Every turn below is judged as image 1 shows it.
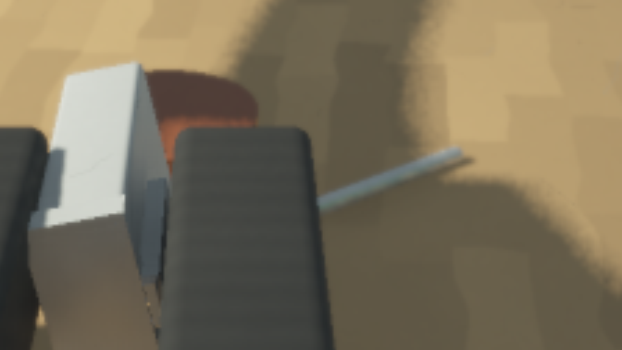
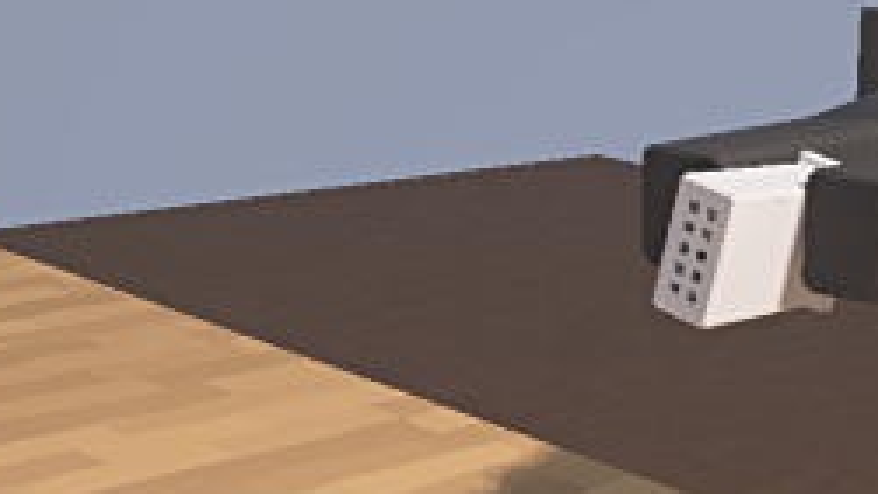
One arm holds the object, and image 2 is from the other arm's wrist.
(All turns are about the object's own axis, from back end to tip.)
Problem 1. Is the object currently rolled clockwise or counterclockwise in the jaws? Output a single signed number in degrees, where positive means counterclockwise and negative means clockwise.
+12.2
